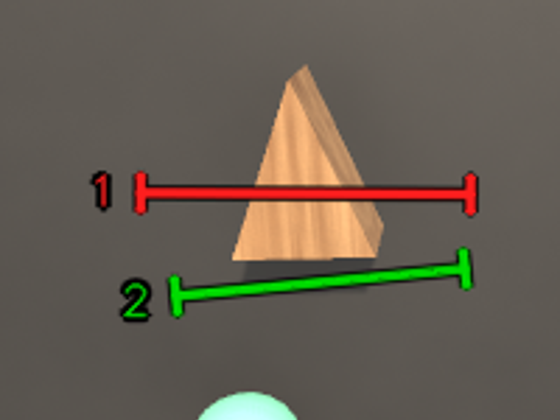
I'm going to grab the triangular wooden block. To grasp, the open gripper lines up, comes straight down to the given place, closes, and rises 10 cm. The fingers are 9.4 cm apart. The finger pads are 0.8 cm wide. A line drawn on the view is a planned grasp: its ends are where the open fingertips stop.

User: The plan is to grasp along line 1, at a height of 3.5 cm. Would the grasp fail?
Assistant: Yes
